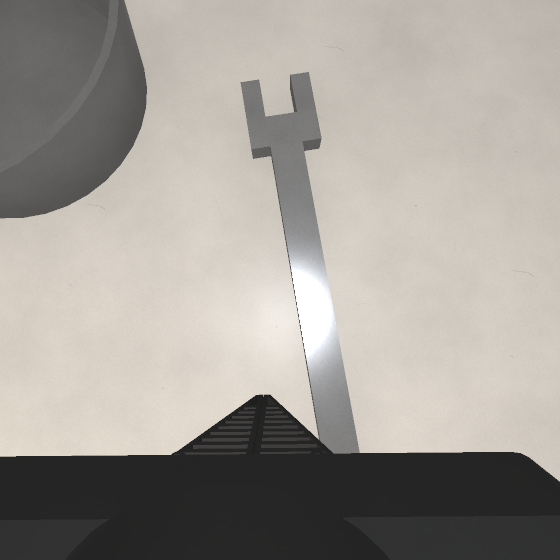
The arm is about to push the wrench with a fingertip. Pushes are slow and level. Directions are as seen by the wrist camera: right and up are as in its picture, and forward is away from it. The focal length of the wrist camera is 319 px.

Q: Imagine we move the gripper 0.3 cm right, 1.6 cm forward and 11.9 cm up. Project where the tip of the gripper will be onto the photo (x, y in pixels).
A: [270, 151]

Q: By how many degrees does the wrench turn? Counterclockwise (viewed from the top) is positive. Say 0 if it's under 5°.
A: 0

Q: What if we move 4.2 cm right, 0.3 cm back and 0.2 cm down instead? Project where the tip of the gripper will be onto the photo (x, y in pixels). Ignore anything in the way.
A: [357, 407]

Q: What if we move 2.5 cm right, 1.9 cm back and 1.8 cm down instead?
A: [324, 465]
